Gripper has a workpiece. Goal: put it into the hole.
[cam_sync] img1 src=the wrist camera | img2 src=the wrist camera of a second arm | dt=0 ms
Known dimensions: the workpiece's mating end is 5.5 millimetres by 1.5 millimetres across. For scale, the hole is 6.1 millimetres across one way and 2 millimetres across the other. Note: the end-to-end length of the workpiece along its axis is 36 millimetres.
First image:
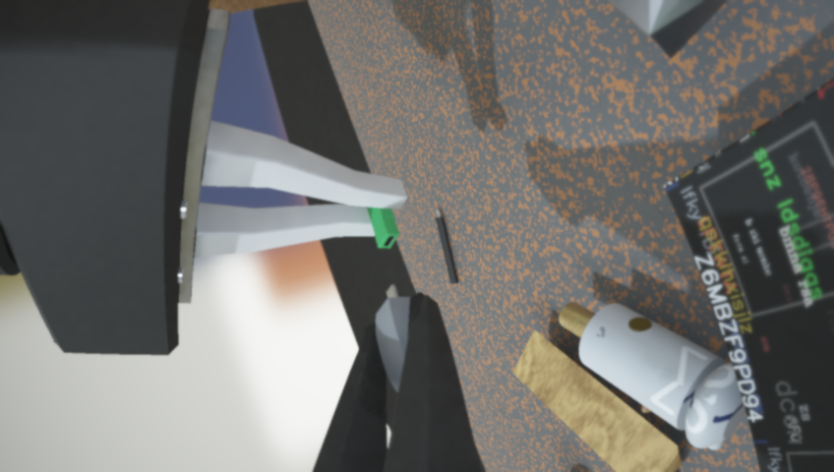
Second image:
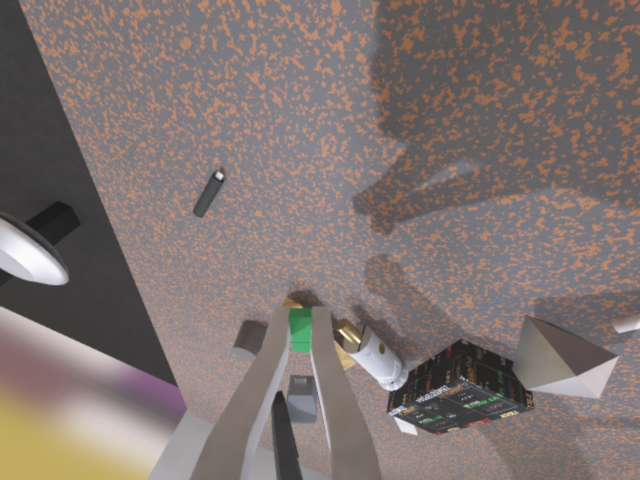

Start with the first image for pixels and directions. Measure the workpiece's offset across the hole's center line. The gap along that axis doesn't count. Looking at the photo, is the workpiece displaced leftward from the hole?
Yes

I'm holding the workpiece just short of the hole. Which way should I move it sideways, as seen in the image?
Right.

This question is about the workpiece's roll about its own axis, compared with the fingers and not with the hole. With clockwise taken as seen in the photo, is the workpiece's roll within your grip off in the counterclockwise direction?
Yes

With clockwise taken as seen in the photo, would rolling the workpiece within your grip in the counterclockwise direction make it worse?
Yes
